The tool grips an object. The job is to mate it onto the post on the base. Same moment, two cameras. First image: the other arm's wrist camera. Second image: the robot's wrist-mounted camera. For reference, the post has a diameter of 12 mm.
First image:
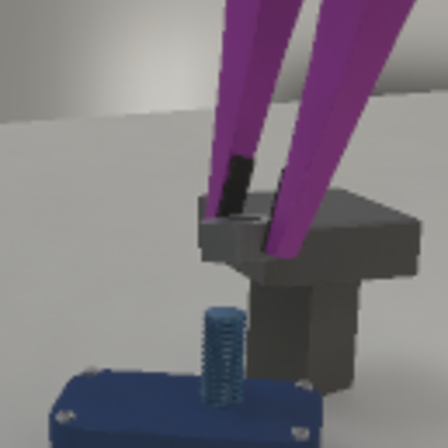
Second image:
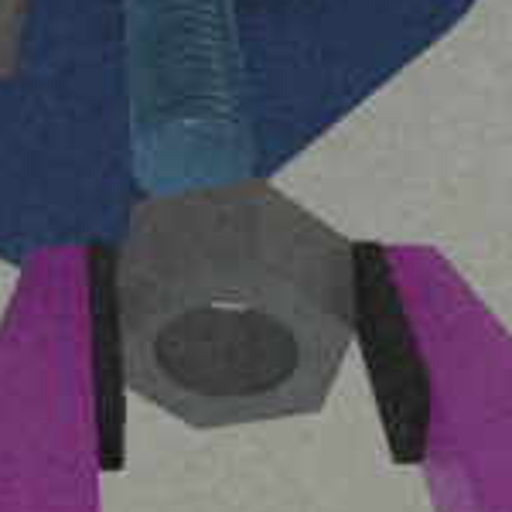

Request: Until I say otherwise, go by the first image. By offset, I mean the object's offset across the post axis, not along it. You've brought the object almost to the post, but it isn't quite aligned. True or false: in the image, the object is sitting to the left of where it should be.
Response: False
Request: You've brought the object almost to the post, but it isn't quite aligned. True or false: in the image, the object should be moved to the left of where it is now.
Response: True
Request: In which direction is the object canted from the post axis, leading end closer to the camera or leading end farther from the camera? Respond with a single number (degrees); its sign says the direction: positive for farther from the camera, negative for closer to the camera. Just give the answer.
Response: -6.1
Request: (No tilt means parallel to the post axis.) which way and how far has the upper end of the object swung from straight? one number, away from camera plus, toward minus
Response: +6.1°
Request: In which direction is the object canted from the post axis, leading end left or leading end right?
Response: Right
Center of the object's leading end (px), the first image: (240, 258)
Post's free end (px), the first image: (224, 311)
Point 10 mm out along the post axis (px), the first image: (226, 276)
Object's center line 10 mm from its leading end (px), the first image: (238, 220)
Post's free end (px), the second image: (194, 165)
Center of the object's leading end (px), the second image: (231, 262)
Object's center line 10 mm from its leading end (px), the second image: (226, 350)
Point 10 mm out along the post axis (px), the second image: (202, 241)
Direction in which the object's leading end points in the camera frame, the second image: [0.06, -0.71, 0.70]
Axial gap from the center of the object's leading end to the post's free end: 15.1 mm
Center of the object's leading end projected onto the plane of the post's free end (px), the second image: (217, 144)
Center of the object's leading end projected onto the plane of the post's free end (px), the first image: (237, 312)
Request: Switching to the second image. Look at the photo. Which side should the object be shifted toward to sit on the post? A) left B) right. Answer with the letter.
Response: A
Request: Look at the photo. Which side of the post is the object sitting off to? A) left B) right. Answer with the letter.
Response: B
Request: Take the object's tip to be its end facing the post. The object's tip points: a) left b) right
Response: b
